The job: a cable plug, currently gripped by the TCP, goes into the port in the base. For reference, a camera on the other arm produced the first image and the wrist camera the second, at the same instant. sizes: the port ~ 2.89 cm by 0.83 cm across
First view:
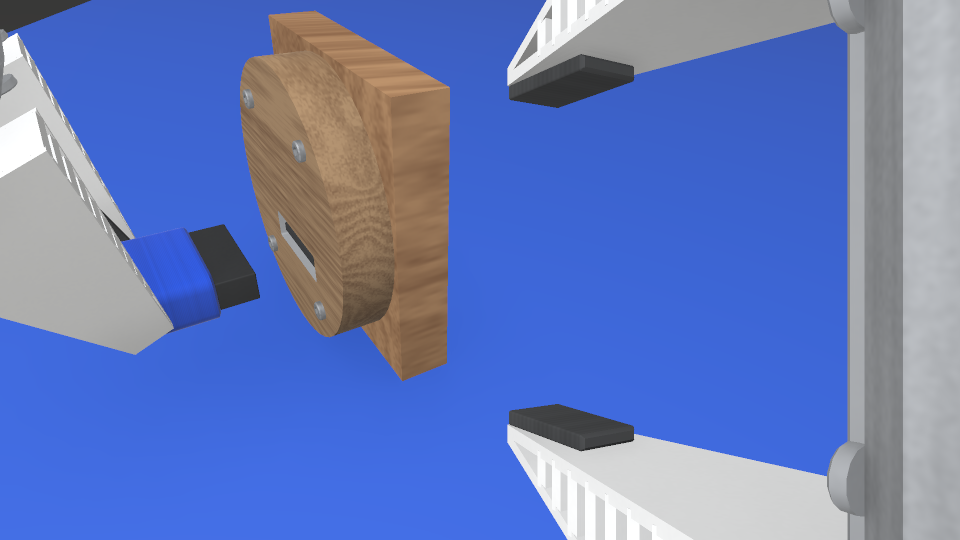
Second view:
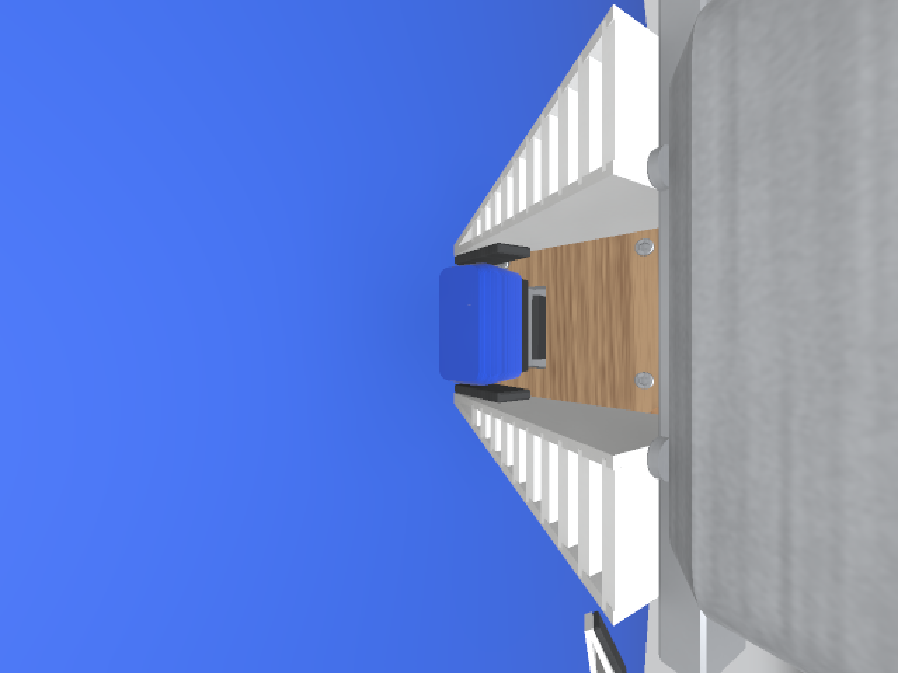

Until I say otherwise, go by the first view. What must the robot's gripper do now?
It's lined up and straight, so slide it straight in.
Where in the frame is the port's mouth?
(296, 244)
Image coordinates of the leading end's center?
(241, 259)
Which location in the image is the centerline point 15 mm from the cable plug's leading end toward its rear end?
(182, 275)
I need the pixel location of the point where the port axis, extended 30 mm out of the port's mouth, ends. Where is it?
(182, 275)
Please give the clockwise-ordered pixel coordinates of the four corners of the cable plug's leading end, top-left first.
(223, 223), (255, 273), (260, 298), (229, 247)
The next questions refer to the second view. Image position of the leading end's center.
(516, 325)
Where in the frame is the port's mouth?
(534, 327)
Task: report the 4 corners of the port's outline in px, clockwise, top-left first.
(523, 287), (546, 285), (545, 368), (523, 367)
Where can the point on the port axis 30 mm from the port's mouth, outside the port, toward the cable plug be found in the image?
(495, 324)
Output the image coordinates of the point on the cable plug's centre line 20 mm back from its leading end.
(487, 324)
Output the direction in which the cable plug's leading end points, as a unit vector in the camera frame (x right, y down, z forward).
[0.58, 0.00, 0.81]
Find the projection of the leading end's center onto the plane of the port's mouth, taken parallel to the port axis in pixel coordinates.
(534, 327)
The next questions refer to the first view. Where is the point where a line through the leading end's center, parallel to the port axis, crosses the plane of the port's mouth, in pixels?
(296, 244)
